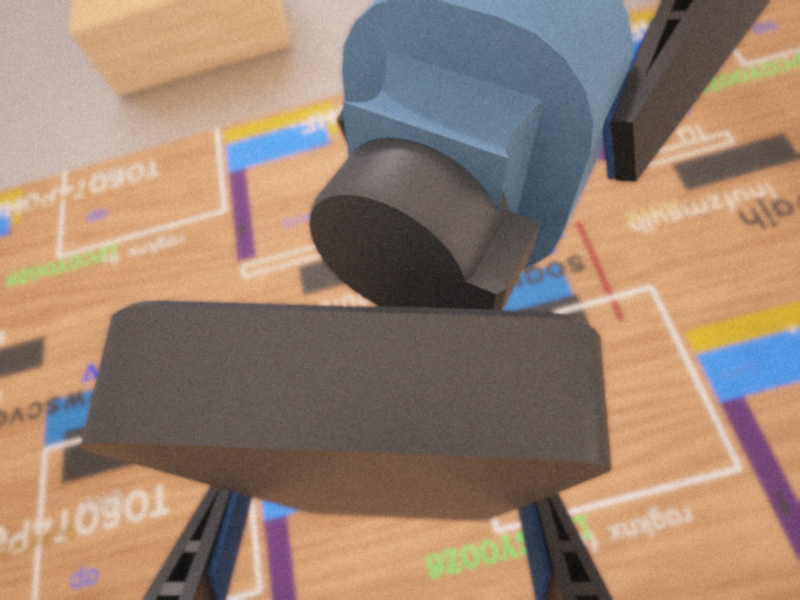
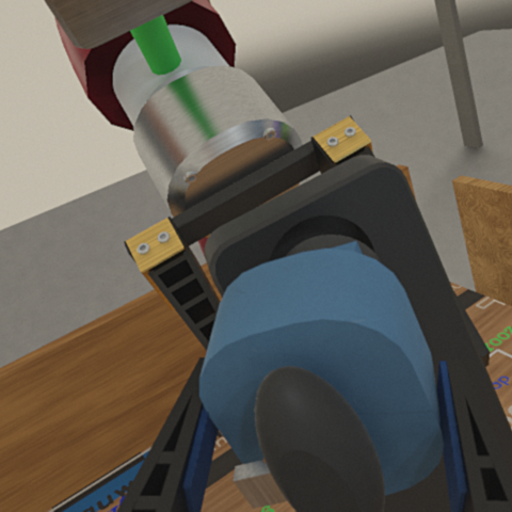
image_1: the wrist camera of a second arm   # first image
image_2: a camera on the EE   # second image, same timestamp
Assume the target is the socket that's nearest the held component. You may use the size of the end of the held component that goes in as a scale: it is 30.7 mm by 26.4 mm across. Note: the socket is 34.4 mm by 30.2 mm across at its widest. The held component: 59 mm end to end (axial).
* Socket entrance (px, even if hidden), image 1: [381, 354]
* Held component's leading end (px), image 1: [385, 263]
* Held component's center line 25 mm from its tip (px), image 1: [457, 153]
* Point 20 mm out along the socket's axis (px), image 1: [388, 227]
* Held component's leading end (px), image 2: [332, 276]
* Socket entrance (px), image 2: [323, 270]
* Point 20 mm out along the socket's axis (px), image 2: [345, 295]
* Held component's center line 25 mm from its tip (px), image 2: [328, 349]
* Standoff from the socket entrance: 13 mm
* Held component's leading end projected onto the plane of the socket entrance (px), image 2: [318, 261]
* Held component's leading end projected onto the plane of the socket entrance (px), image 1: [379, 348]
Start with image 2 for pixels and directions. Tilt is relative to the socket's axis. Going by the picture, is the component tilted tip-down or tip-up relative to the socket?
tip-up
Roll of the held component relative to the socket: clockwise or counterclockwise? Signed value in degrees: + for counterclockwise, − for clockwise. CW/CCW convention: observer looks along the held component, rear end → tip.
-1
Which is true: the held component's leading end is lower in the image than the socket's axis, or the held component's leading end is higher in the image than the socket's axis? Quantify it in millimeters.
3 mm higher
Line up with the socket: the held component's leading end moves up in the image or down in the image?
Down
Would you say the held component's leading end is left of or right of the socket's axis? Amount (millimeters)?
1 mm left
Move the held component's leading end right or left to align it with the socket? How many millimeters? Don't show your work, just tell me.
1 mm right
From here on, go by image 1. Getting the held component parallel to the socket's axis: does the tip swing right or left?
Right
